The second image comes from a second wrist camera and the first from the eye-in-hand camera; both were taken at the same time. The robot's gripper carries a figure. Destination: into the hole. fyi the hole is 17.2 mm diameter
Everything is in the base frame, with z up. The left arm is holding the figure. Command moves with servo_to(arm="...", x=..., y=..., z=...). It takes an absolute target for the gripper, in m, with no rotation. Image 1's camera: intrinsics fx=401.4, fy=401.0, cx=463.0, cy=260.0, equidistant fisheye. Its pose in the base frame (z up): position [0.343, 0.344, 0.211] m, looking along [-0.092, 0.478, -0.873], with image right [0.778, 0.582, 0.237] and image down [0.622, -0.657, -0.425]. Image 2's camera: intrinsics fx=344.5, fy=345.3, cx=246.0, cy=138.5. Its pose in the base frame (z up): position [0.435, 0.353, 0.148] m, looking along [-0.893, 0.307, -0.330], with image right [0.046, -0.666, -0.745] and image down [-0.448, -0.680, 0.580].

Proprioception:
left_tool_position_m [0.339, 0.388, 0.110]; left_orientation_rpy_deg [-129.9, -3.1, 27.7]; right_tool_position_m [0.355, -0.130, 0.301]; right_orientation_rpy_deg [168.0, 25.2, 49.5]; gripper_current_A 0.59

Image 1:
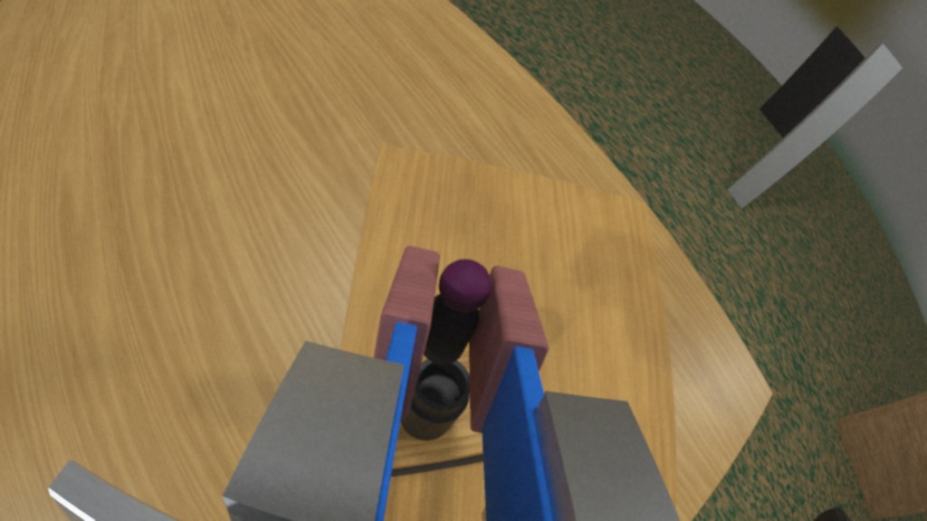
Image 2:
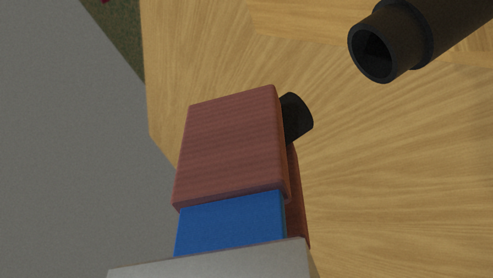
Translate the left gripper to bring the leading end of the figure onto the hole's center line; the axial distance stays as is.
servo_to(arm="left", x=0.345, y=0.388, z=0.111)
